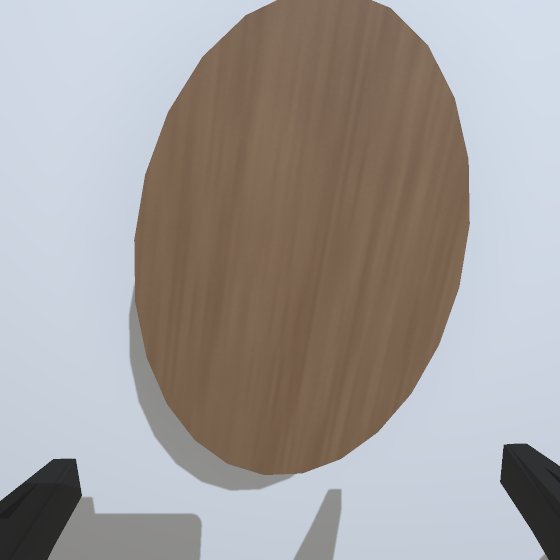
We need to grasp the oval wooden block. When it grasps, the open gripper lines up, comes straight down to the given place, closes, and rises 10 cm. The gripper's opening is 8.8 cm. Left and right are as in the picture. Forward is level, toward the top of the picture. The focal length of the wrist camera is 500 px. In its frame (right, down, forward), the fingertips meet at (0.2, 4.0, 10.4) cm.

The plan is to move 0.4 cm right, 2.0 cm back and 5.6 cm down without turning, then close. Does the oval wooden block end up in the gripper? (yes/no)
no
